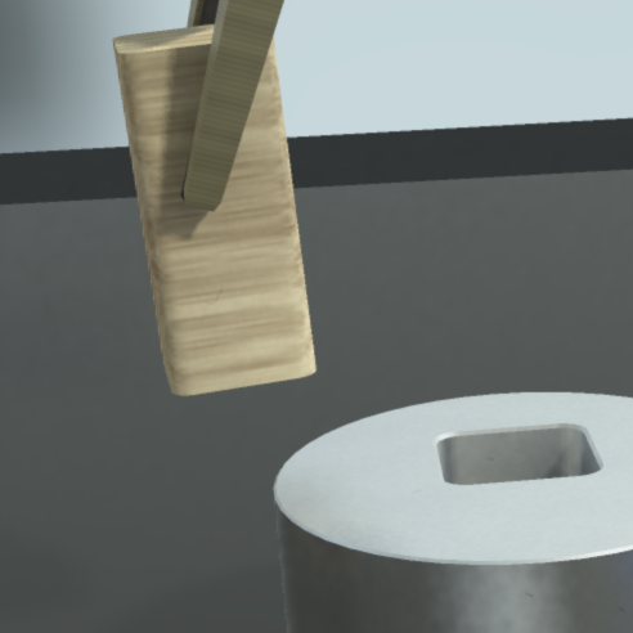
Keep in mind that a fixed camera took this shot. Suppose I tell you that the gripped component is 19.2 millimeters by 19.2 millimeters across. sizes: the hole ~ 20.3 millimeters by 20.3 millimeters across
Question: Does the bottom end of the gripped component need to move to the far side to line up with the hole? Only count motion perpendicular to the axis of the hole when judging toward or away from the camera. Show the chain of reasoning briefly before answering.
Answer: Leading end at x=238, y=365, hole at x=516, y=452
Gap along the axis ≈ 11.6 mm
Pushed straight in, it lands at x=246, y=446
Its miss has a component of 26.5 px to the far side
Scale that way ≈ 2.45 px/mm
Offset = 26.5 / 2.45 = 10.8 mm
Answer: No
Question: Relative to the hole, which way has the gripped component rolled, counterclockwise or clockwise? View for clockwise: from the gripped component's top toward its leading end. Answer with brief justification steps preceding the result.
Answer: Across its leading end, its midline runs from x=167, y=376 to x=308, y=354
Matched to the hole, that would run from x=167, y=373 to x=309, y=357
So it's rolled about 8° counterclockwise
Answer: Counterclockwise
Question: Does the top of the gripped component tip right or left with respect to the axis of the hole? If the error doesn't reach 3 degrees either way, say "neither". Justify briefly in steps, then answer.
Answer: Leading end at x=238, y=365
30 mm back along its center line: x=206, y=146
If it were straight, that would be at x=216, y=144
The difference has a component of 9.2 px left
At about 7.75 px/mm, that's 9.2 / 7.75 = 1.2 mm
Its top leans asin(1.2 / 30) = 2° that way, so its leading end points right
Answer: neither
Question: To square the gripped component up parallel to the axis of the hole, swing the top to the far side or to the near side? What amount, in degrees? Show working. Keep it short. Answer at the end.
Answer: If it were straight, the gripped component would be seen about 74° from end-on
It's seen about 73° from end-on
Its top leans 74 - 73 = 1° to the near side, so its leading end points to the far side
Answer: Far side, 1 degree
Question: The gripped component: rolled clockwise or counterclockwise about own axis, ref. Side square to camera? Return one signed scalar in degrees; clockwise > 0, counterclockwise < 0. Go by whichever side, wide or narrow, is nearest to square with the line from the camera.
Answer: -4
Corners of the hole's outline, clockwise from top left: x=434, y=434, x=580, y=422, x=603, y=472, x=445, y=485
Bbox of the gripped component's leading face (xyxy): [161, 335, 319, 398]
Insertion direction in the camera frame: [0.06, 0.94, 0.33]
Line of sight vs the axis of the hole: 70 degrees
